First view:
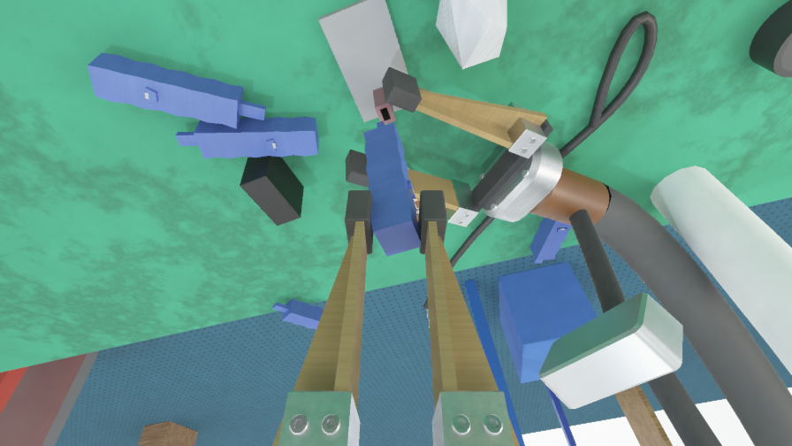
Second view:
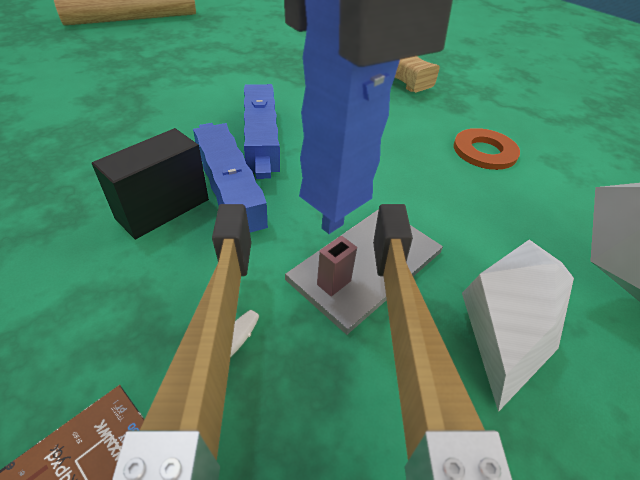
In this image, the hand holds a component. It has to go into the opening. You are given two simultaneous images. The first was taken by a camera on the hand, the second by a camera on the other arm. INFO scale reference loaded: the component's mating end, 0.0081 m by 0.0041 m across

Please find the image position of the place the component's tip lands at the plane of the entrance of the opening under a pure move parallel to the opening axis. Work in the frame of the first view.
[380, 117]
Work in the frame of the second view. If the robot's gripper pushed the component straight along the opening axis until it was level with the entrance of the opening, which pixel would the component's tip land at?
[330, 245]
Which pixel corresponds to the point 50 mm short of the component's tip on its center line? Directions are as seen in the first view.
[390, 182]
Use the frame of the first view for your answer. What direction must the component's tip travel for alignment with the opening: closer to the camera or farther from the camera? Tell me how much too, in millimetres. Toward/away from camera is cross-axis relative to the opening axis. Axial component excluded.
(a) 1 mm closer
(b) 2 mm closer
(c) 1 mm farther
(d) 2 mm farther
b
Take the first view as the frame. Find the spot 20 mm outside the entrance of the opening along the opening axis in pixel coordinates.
[388, 132]
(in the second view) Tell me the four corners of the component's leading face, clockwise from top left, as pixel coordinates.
[321, 228], [335, 219], [343, 225], [329, 234]
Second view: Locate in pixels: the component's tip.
[332, 226]
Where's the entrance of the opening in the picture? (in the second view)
[338, 249]
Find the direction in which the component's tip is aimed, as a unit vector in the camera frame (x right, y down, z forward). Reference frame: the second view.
[-0.04, 0.69, 0.73]
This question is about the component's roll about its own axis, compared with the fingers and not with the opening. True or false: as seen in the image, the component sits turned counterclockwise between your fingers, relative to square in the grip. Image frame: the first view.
True
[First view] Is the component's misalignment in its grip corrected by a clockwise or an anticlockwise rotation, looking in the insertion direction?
Clockwise
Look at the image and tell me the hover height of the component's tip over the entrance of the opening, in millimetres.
11 mm
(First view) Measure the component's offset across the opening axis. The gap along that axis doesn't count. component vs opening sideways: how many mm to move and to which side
3 mm, right
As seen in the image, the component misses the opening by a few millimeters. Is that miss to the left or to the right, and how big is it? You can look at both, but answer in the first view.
To the left, 3 mm
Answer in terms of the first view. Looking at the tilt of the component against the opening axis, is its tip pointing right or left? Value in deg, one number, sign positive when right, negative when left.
0.0
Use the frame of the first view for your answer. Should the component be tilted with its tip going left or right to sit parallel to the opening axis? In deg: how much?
0.0 deg
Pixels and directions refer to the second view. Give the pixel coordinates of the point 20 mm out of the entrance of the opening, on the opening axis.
[343, 212]
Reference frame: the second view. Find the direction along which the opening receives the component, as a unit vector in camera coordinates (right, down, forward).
[-0.04, 0.69, 0.73]
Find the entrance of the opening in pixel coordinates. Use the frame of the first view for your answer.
[385, 114]
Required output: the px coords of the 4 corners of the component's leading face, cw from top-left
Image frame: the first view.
[376, 122], [383, 120], [387, 131], [381, 133]
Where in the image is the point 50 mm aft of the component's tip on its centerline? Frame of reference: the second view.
[346, 105]
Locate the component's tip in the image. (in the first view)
[382, 127]
